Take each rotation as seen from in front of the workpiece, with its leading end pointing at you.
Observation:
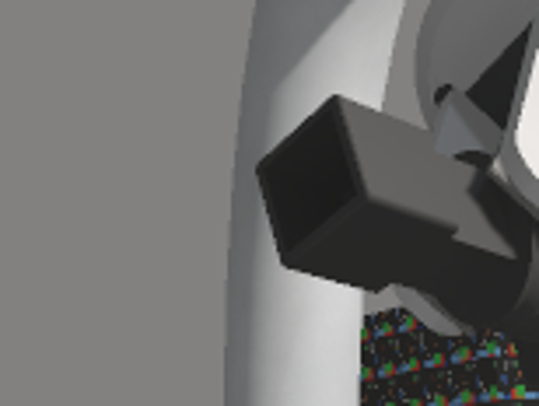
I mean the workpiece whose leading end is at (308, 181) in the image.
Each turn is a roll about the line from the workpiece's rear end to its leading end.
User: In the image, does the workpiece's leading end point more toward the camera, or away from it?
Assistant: toward

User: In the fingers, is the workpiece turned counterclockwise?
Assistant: no
